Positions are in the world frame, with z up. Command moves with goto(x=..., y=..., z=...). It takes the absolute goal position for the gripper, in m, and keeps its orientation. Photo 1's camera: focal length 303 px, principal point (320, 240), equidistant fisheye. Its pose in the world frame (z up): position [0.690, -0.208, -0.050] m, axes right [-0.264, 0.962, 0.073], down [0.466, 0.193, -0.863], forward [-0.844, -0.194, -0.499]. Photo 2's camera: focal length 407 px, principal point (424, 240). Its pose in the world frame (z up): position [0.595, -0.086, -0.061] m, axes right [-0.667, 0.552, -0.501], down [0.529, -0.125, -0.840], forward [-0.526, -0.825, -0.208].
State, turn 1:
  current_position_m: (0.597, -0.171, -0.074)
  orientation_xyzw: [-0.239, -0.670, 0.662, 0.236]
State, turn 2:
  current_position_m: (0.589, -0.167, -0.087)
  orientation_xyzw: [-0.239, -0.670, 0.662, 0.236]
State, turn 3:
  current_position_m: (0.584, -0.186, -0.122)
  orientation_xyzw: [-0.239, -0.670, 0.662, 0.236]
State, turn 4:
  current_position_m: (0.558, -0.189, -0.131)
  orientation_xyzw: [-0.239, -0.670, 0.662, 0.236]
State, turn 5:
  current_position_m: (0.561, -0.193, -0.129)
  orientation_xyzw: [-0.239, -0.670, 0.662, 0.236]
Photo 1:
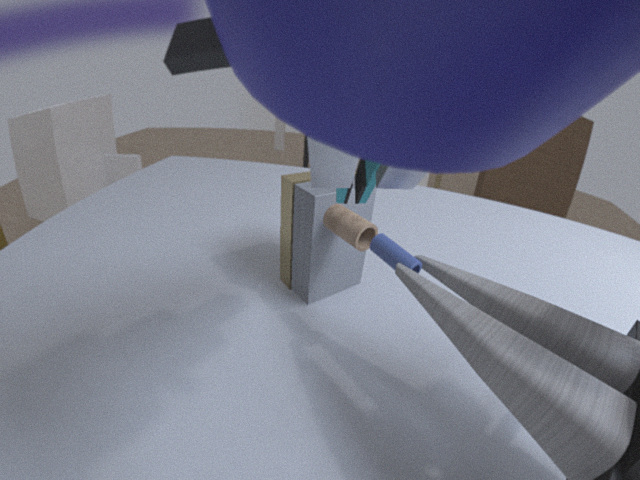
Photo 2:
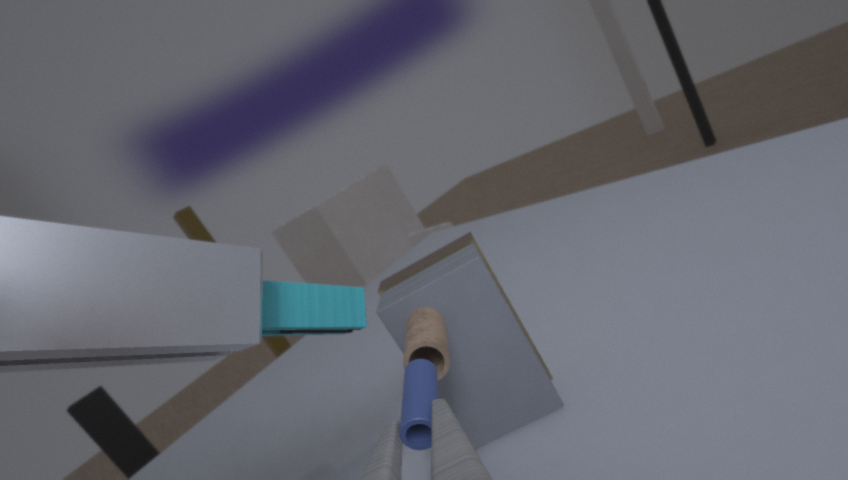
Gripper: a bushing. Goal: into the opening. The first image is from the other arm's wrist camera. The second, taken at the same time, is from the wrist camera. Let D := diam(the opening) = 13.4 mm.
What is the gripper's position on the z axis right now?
-0.129
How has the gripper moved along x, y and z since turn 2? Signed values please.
(-0.028, -0.026, -0.042)
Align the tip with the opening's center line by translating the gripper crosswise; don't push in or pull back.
goto(x=0.560, y=-0.192, z=-0.131)
